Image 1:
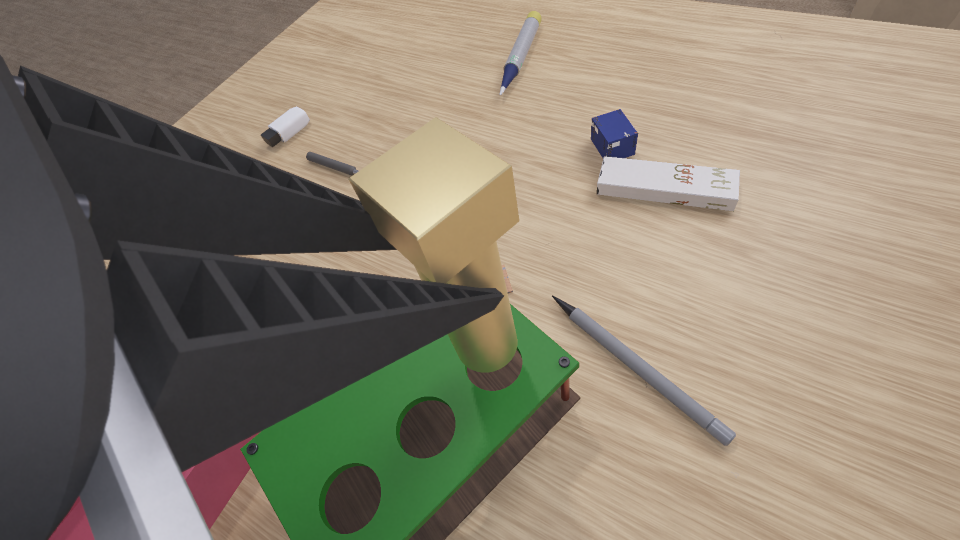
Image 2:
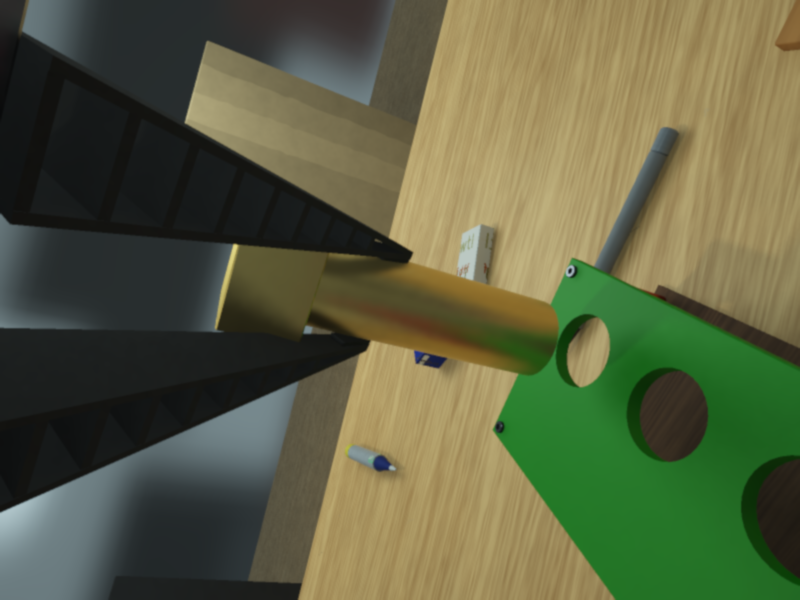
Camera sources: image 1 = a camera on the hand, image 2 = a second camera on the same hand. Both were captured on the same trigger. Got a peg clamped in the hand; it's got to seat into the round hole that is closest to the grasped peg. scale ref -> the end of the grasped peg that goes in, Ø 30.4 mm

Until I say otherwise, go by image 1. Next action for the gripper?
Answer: It's lined up and straight, so slide it straight in.
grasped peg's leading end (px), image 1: (486, 343)
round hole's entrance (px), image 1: (493, 362)
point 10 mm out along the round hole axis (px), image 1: (490, 355)
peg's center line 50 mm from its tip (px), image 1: (468, 291)
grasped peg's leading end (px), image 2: (532, 337)
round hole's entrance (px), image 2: (580, 350)
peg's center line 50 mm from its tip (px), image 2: (420, 308)
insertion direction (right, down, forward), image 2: [0.90, 0.24, 0.36]
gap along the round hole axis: 24.6 mm
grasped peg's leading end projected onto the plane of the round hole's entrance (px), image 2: (580, 350)
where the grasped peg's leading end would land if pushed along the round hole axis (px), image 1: (493, 362)
